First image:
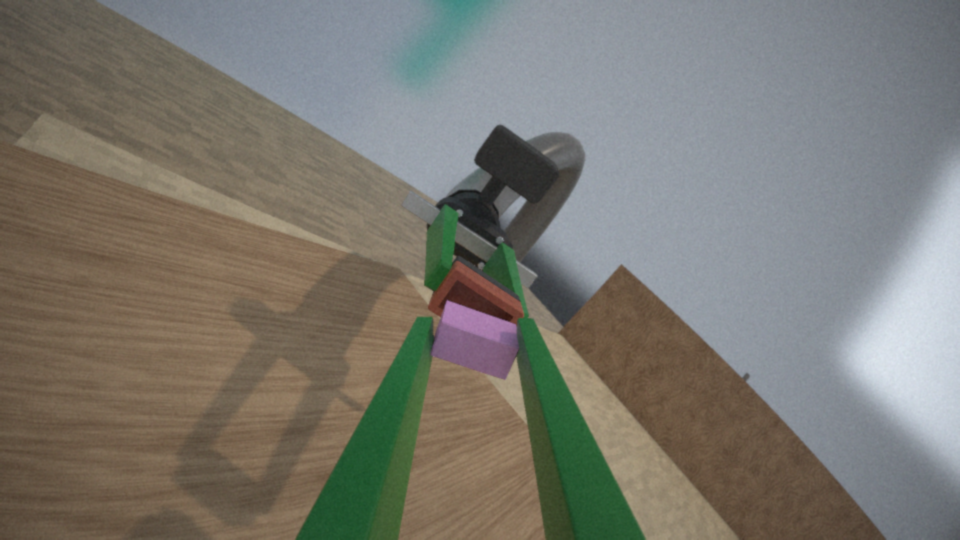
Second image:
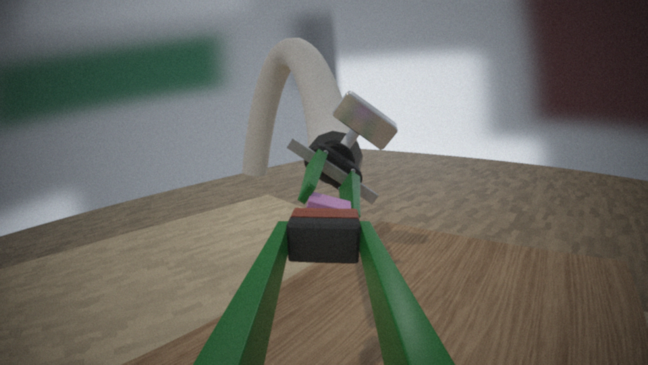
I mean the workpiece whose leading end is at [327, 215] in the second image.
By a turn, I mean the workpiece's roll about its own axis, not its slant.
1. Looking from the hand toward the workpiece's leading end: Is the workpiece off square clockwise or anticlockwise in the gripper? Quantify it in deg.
clockwise, 19 degrees

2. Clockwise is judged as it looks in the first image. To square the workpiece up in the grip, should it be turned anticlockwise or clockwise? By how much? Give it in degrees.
anticlockwise, 19 degrees

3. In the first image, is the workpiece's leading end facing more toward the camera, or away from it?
away

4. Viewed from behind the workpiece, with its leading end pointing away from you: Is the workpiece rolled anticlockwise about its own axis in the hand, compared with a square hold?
no
